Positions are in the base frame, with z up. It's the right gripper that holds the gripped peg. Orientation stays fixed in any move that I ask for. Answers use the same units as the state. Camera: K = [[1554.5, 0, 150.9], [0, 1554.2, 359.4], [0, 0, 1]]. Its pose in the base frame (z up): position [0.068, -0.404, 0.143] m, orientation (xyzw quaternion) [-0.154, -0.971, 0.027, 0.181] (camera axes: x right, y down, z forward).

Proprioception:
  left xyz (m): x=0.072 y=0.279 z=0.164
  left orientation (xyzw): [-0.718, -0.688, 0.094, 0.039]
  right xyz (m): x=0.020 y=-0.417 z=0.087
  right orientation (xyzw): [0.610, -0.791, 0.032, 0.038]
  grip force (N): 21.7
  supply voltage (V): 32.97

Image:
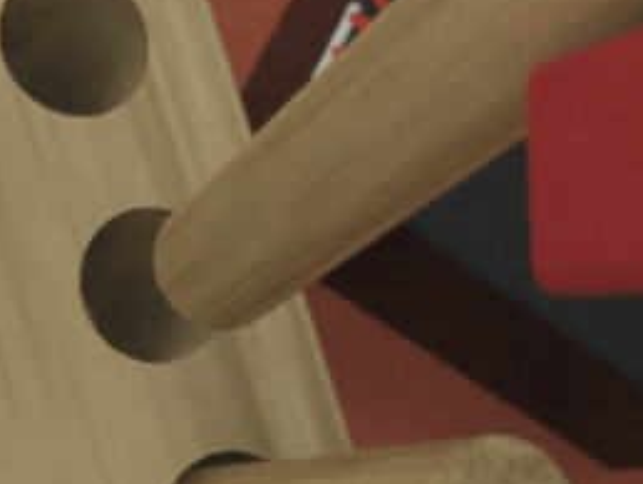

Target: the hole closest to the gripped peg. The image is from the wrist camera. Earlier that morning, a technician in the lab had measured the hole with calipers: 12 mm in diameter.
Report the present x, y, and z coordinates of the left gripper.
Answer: x=0.072 y=0.279 z=0.164
